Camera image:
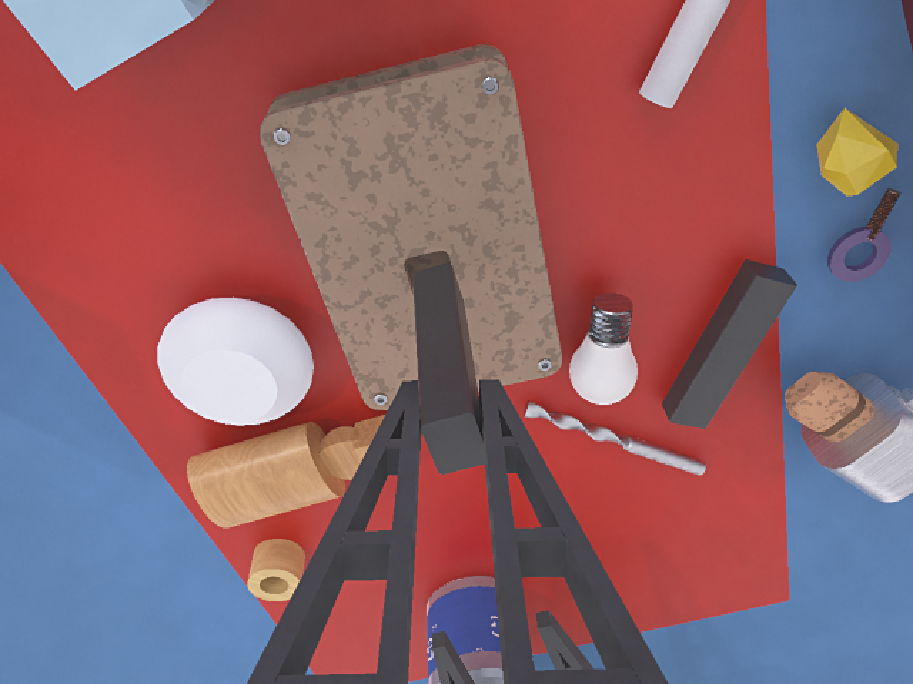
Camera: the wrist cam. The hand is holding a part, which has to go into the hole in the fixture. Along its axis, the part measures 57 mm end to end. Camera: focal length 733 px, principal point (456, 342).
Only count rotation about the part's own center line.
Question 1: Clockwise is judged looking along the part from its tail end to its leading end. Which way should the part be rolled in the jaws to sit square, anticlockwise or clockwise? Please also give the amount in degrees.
Clockwise, 15°
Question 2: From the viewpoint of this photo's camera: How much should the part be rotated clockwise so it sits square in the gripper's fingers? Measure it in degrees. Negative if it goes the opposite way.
15
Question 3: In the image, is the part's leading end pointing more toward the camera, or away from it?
Away
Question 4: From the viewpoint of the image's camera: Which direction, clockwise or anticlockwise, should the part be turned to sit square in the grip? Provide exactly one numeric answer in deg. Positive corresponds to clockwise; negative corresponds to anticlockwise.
15
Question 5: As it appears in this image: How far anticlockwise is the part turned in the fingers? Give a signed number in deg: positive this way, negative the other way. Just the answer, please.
15
